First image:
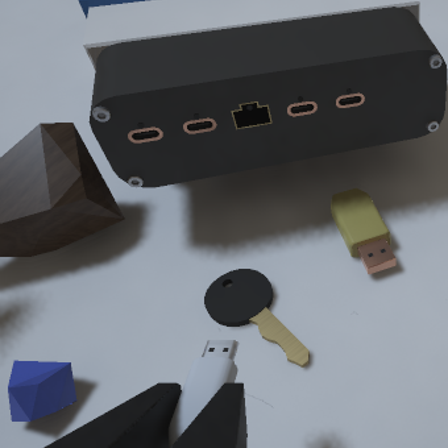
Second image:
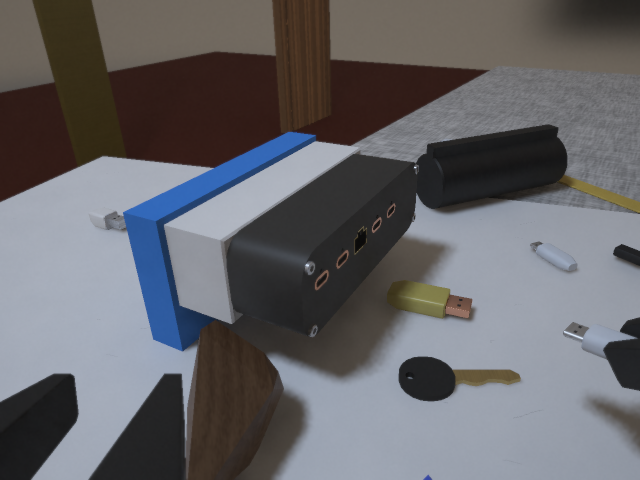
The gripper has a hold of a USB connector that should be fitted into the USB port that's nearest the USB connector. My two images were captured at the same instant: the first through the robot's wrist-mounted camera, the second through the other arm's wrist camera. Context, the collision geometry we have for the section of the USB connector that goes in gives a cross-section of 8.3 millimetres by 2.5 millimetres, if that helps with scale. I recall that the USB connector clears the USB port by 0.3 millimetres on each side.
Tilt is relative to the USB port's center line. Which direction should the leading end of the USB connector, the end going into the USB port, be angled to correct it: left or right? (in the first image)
left
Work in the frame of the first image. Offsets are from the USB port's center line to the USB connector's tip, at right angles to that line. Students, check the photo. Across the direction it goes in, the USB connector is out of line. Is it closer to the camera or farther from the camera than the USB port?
Farther
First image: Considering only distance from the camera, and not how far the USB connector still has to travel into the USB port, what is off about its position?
It is too far from the camera
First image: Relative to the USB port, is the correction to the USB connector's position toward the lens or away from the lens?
Toward the lens
